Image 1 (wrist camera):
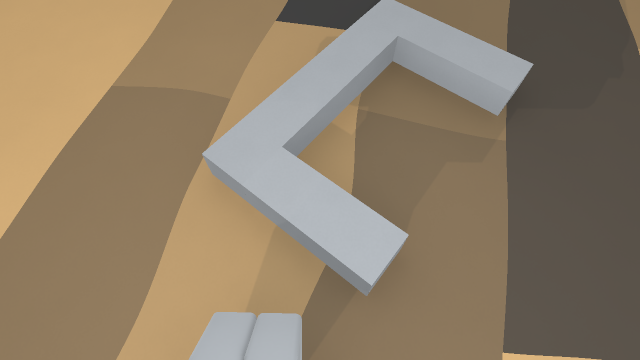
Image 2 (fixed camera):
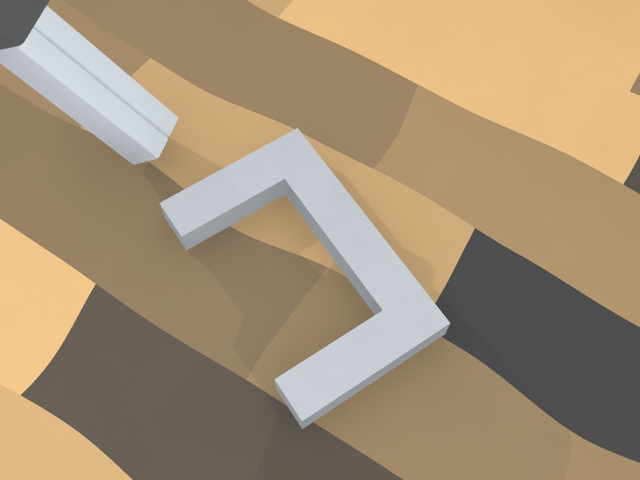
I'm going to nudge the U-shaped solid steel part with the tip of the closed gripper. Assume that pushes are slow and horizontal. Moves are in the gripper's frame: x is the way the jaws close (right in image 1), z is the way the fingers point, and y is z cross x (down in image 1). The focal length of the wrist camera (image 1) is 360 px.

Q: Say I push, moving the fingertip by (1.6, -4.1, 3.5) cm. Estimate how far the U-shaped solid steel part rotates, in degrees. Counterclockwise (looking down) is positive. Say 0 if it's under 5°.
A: 0
